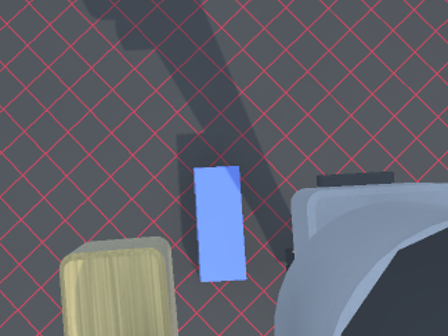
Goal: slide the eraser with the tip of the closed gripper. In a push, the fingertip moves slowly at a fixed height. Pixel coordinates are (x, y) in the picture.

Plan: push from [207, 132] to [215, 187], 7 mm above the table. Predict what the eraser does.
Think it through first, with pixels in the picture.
In the picture, it goes mostly down.
The center of mass is at [219, 222].
The push's line passes through the center of mass.
Pushing down, through the center of mass, slides it with almost no turn.
Answer: It slides along with almost no turn.
